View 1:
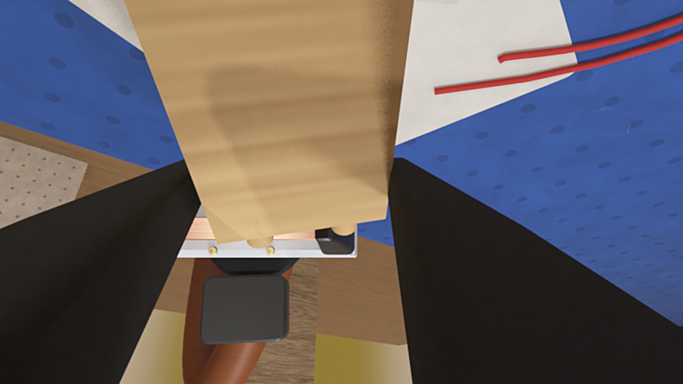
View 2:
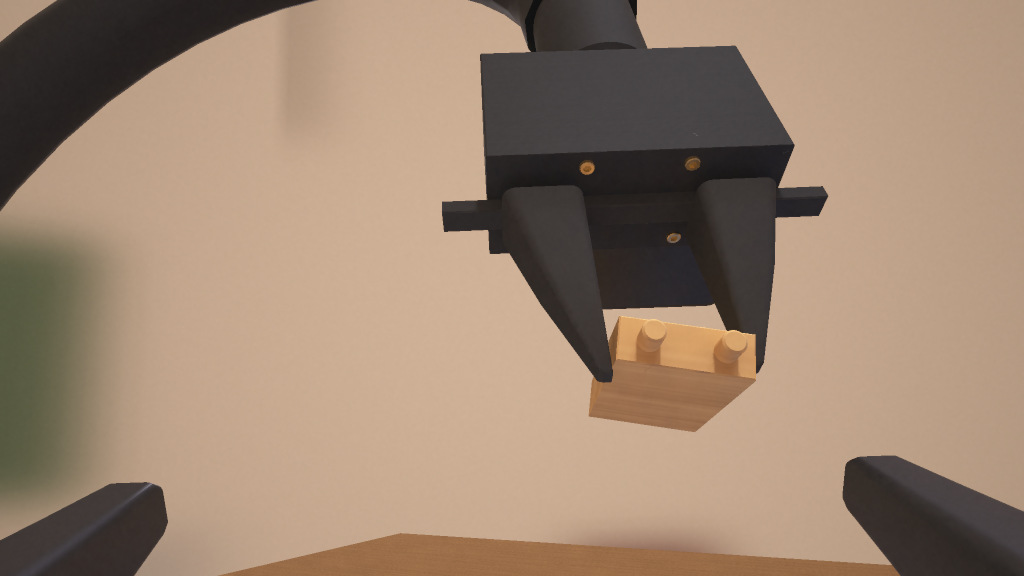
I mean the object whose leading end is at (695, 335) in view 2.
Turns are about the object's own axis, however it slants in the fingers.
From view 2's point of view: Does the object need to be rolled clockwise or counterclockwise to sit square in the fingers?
Counterclockwise
